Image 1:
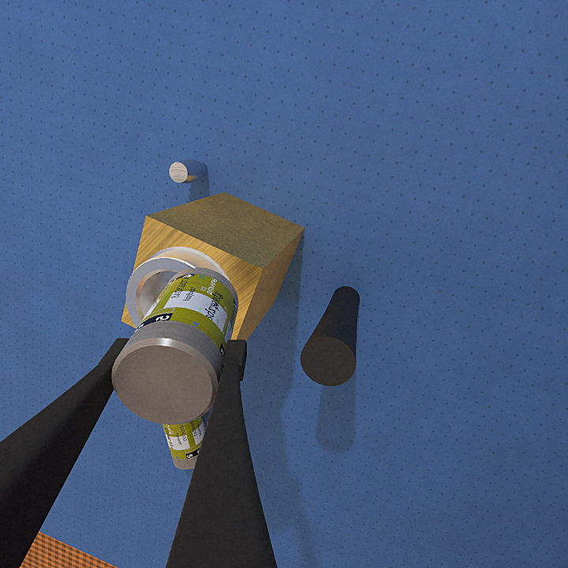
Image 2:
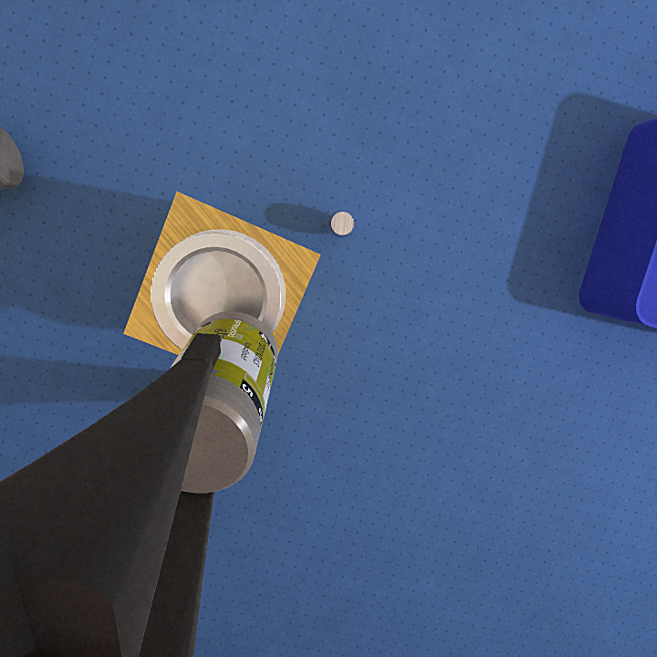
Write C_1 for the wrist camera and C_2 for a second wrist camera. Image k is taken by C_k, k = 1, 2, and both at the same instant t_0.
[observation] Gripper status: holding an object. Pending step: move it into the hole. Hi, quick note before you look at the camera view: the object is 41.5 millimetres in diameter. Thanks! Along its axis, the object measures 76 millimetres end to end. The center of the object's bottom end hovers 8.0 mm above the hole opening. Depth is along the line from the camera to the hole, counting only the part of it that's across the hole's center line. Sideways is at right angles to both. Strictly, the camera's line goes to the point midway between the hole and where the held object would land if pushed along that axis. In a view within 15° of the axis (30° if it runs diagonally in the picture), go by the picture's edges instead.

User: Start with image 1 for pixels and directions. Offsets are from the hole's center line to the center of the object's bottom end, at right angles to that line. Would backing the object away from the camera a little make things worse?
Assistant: No

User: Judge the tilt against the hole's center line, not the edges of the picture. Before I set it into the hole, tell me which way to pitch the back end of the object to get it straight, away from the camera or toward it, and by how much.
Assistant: Away from the camera by 8.0°

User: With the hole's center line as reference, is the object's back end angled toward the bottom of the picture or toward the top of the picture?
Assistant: Down

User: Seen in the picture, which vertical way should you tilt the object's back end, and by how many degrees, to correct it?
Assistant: Up, 11.9°
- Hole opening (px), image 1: [172, 308]
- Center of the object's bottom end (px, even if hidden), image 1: [201, 300]
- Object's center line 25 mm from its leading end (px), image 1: [192, 322]
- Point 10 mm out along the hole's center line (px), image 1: [163, 314]
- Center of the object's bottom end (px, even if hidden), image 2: [235, 349]
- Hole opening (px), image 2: [216, 298]
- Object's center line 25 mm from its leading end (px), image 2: [224, 374]
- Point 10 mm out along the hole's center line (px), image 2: [213, 300]
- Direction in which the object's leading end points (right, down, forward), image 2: [0.01, -0.40, 0.92]
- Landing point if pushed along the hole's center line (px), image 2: [237, 346]
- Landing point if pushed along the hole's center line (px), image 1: [207, 295]
